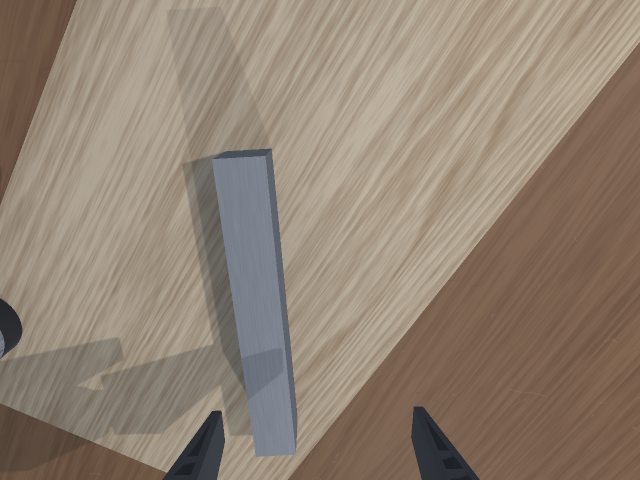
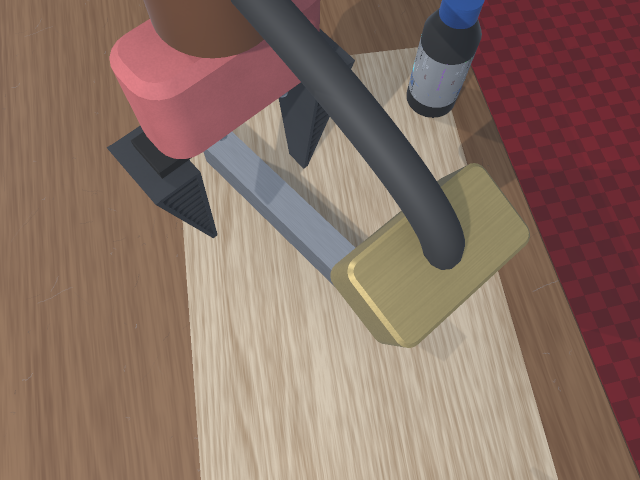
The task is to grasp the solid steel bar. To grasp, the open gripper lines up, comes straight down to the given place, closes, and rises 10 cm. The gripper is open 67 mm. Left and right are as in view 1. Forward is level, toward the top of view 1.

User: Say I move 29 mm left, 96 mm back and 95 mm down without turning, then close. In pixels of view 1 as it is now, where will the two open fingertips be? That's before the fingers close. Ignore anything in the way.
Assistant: [221, 429] and [322, 427]

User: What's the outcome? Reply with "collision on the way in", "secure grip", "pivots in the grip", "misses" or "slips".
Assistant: pivots in the grip

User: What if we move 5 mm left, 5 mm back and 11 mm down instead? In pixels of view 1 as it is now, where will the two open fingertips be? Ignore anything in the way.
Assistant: [216, 414] and [391, 410]

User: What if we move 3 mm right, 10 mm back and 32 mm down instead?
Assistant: [246, 388] and [399, 385]
